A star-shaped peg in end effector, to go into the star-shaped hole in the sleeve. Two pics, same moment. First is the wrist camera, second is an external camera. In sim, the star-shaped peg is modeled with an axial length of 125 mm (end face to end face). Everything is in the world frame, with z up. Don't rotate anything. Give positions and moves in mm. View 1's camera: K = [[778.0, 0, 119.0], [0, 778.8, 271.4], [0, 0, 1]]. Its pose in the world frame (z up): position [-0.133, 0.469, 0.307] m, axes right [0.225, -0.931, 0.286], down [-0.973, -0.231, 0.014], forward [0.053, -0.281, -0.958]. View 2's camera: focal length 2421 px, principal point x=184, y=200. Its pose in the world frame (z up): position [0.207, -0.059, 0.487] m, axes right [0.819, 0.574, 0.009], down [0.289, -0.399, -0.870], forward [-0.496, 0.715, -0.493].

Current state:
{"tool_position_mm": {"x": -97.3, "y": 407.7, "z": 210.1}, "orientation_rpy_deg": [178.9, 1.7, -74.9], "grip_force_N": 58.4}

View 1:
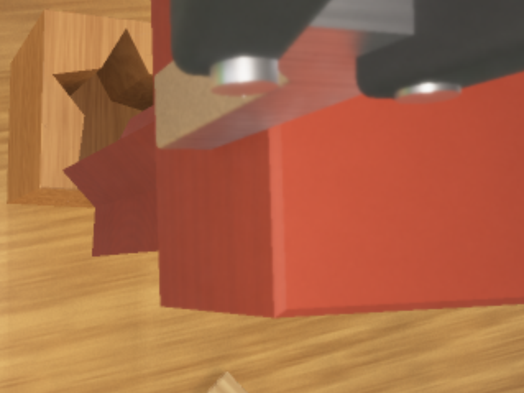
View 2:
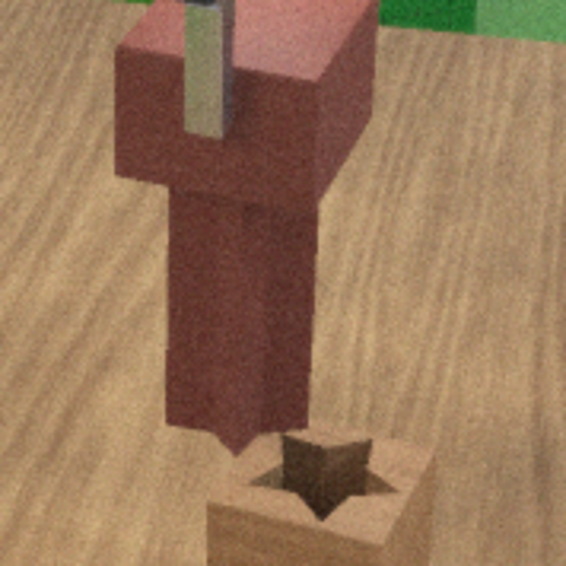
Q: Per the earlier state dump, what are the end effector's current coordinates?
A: {"x": -97.3, "y": 407.7, "z": 210.1}
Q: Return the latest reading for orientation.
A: [178.9, 1.7, -74.9]
